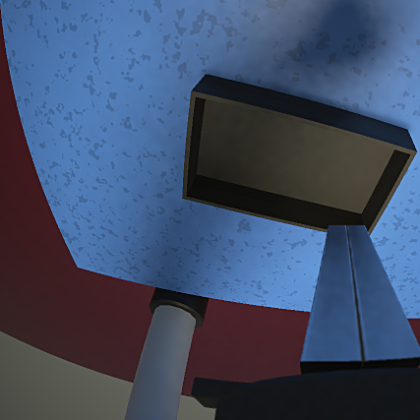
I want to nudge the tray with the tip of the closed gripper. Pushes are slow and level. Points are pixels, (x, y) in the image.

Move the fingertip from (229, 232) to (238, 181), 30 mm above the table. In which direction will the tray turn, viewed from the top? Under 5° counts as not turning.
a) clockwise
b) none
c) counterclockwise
a
